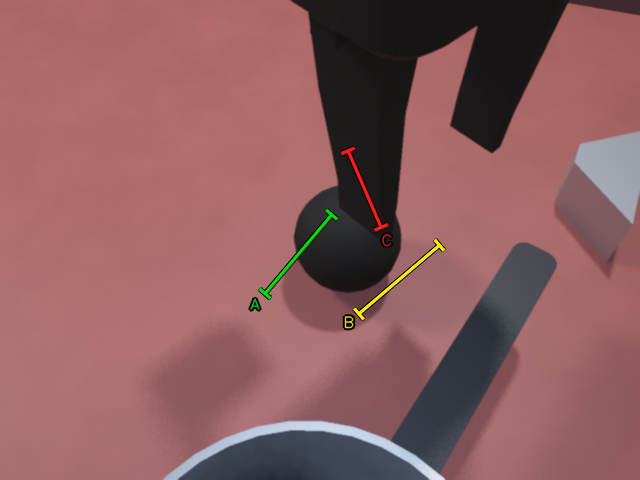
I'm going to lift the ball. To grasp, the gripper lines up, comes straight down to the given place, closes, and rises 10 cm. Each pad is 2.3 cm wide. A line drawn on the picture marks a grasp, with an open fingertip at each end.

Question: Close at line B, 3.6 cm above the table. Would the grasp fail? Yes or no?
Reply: Yes

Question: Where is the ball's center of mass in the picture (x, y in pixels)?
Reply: (347, 238)
